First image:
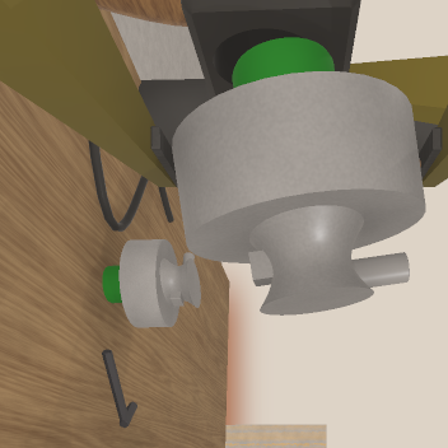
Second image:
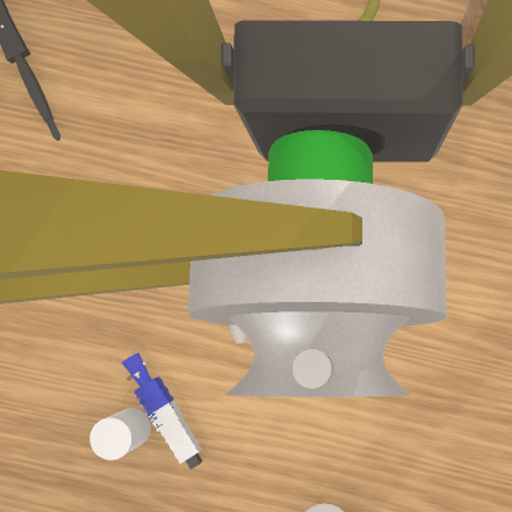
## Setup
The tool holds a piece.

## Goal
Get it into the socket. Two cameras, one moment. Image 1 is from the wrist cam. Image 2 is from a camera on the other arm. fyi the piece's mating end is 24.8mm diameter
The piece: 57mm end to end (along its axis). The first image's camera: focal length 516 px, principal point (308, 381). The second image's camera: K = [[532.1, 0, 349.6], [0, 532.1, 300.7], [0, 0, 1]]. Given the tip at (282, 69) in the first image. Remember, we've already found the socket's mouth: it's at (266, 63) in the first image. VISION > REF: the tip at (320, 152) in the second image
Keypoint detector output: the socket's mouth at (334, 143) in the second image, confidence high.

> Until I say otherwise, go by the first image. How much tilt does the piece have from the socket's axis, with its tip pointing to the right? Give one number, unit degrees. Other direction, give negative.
-5
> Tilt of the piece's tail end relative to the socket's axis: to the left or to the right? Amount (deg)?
Right, 5°
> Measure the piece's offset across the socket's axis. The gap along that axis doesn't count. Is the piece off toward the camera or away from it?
toward
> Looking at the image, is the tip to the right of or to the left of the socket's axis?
Right
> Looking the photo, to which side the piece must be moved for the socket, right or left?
Left
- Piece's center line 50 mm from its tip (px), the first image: (312, 274)
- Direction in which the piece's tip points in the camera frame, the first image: [-0.15, -0.99, -0.02]
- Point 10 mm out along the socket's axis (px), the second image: (334, 183)
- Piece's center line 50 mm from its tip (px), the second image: (318, 362)
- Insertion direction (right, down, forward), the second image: [0.00, -1.00, 0.04]
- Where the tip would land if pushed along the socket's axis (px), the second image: (321, 138)
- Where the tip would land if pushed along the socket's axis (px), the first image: (281, 55)
